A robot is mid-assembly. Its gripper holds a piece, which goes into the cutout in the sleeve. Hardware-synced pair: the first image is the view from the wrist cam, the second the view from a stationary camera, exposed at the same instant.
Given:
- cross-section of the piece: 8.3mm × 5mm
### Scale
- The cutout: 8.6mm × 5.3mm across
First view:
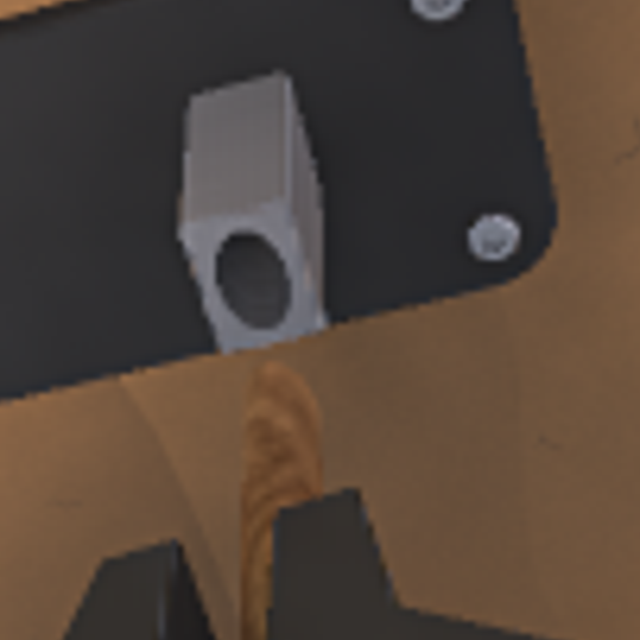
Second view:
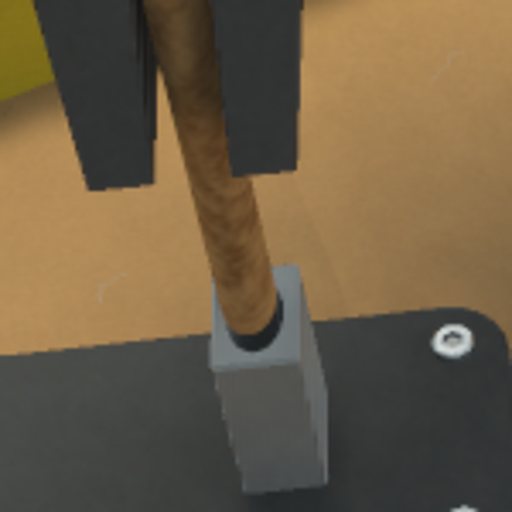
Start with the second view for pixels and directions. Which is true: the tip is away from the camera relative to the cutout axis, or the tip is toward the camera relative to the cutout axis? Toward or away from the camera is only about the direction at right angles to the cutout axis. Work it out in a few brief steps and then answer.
The second view: tip at (248, 297), cutout at (254, 314)
The first view: tip at (282, 410), cutout at (253, 281)
Let g be the gap along the axis, d the offset away from the second view's camera, and s the offset to the right in the second view
s ≈ -0.2 mm
In the second view it looks 1.6 mm out along the axis: 0.62 g + 0.79 d = 1.6
In the first view it looks 8.9 mm out along the axis: 0.52 g - 0.76 d - 0.39 s = 8.9
Solving: g = 9.3 mm, d = -5.3 mm
Answer: toward

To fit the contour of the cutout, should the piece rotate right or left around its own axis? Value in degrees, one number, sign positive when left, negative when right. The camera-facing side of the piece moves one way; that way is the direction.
+3

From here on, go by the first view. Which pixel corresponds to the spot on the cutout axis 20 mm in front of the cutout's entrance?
(249, 444)

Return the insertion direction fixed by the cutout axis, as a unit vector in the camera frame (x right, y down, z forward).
[0.04, -0.66, 0.75]

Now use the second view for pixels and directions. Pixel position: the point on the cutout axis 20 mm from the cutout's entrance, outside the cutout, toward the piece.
(220, 175)

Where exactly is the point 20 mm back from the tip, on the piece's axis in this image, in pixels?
(213, 151)

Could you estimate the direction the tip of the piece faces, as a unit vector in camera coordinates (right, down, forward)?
[-0.01, 0.69, 0.72]

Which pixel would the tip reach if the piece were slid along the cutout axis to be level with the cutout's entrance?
(263, 359)

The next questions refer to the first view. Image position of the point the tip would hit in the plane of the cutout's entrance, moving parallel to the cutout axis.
(282, 337)

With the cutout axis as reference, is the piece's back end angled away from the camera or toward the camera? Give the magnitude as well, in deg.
0°
